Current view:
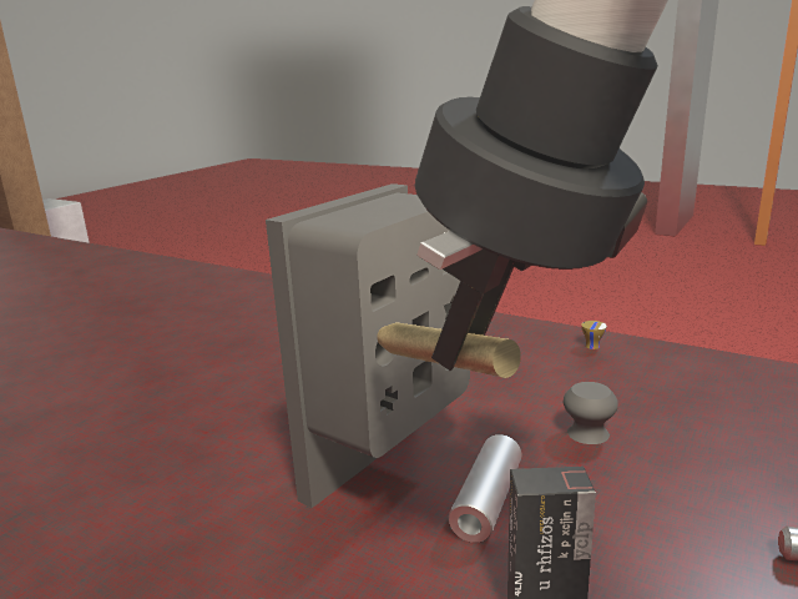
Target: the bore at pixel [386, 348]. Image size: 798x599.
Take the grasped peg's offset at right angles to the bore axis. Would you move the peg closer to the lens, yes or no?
No

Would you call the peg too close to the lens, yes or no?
Yes

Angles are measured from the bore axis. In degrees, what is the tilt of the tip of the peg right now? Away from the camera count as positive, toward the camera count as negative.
+19°

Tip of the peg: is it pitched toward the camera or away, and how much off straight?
Away, 19°

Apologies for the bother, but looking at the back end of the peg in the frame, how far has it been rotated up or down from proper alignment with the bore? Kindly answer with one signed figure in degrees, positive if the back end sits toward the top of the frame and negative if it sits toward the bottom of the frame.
+2°

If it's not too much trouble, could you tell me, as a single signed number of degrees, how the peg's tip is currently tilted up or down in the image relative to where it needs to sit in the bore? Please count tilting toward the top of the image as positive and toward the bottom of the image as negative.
-2°

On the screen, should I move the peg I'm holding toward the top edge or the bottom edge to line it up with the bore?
bottom
